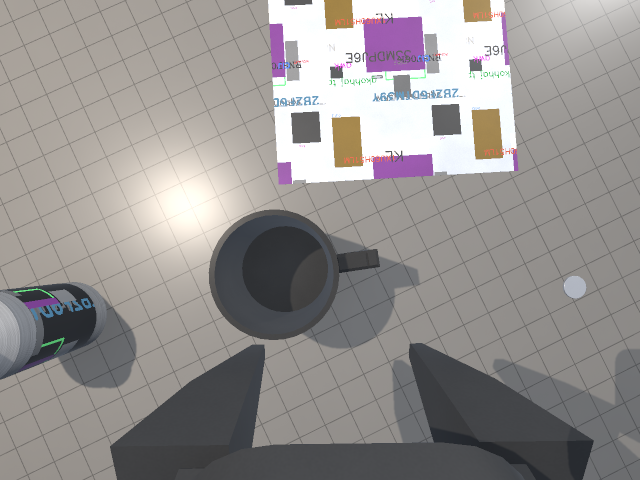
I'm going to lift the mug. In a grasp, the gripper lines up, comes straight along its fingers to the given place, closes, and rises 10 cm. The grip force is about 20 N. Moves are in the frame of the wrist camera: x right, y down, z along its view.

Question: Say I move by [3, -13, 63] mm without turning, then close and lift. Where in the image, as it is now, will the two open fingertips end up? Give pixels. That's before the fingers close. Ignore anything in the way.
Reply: [286, 297] and [389, 296]

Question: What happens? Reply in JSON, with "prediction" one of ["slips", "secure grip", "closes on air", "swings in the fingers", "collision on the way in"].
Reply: {"prediction": "closes on air"}

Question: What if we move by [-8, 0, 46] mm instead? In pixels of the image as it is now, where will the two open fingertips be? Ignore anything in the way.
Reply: [263, 324] and [375, 323]

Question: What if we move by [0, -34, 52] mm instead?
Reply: [278, 263] and [387, 263]

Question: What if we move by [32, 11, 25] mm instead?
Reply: [336, 357] and [460, 356]

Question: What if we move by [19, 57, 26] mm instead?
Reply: [309, 449] and [433, 448]
